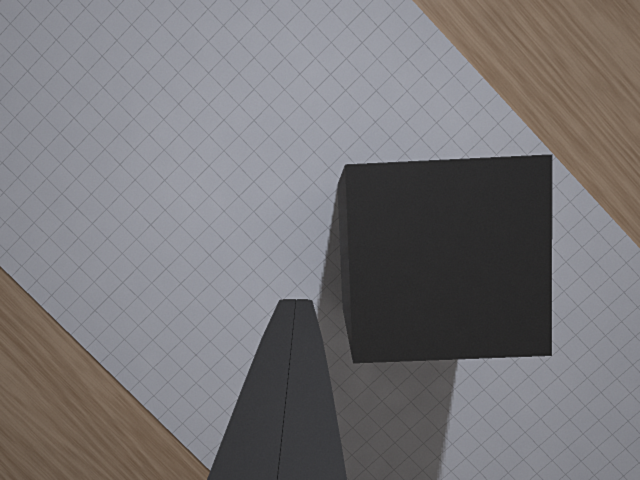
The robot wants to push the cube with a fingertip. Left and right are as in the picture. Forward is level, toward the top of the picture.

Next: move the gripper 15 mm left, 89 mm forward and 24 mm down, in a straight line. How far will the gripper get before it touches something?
All the way

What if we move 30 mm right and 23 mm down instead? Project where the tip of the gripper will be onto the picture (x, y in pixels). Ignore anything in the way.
(368, 294)
